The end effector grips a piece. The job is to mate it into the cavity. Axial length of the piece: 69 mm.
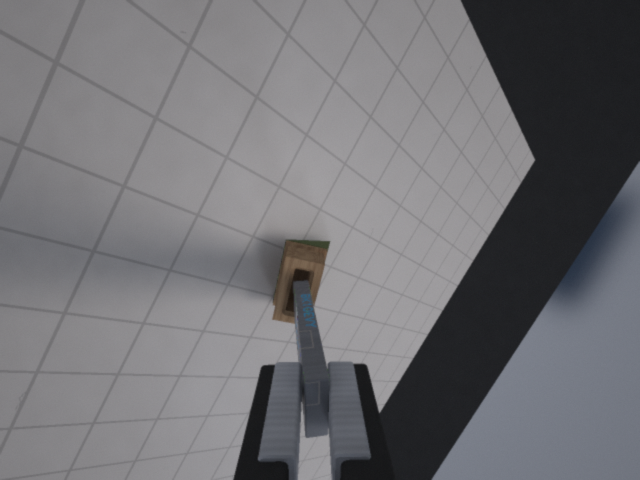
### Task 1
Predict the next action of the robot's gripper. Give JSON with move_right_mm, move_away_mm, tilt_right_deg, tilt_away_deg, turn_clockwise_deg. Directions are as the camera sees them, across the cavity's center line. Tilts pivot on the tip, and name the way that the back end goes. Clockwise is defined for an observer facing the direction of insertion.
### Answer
{"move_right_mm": -2.4, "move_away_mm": -4.4, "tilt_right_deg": -7, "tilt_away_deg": -2, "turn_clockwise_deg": 13}
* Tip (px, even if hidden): x=301, y=301
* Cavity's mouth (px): x=297, y=293
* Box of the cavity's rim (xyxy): [285, 269, 311, 315]
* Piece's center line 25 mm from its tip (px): x=305, y=329
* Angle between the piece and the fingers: 8 degrees
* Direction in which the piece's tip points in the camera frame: [-0.14, -0.34, 0.93]
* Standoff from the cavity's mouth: 1.2 mm
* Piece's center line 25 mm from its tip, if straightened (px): x=299, y=327
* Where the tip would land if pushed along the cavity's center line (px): x=301, y=300
